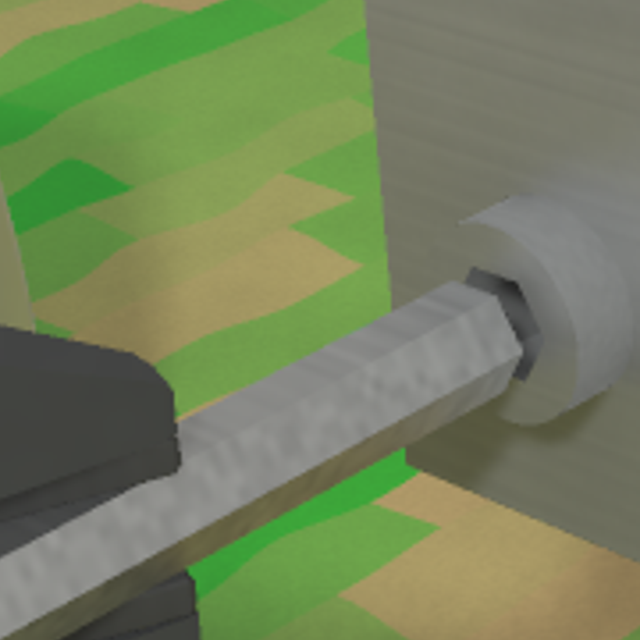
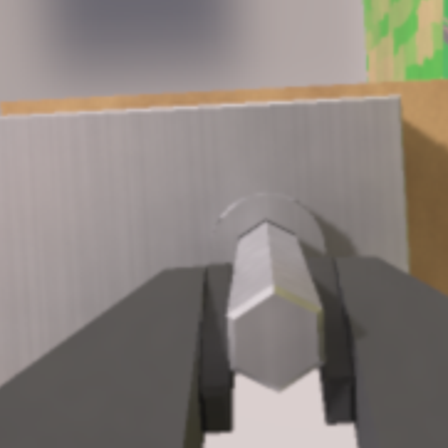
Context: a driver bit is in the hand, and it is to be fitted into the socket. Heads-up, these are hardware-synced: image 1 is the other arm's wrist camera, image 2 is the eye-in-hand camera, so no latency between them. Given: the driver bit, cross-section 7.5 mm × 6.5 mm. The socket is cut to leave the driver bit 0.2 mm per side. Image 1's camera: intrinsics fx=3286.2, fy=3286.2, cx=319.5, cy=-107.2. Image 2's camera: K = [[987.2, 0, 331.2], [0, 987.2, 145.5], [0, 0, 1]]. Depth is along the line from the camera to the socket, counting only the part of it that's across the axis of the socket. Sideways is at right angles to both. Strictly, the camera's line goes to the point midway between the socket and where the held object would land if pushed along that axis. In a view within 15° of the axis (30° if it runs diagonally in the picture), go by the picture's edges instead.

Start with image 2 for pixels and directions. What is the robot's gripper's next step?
It's lined up and straight, so slide it straight in.
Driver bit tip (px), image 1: (483, 333)
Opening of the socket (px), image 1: (498, 324)
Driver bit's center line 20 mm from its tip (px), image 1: (244, 461)
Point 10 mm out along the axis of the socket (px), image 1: (383, 384)
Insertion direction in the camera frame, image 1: [0.72, -0.28, 0.63]
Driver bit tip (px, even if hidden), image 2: (268, 253)
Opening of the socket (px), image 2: (267, 252)
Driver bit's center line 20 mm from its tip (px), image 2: (270, 280)
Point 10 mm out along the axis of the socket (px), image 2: (268, 264)
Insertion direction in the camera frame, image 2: [-0.07, -0.02, 1.00]
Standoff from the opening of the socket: 1.4 mm
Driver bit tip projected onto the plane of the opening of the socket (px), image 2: (268, 252)
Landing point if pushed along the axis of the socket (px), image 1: (499, 324)

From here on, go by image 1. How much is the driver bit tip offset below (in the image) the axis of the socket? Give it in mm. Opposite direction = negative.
0.1
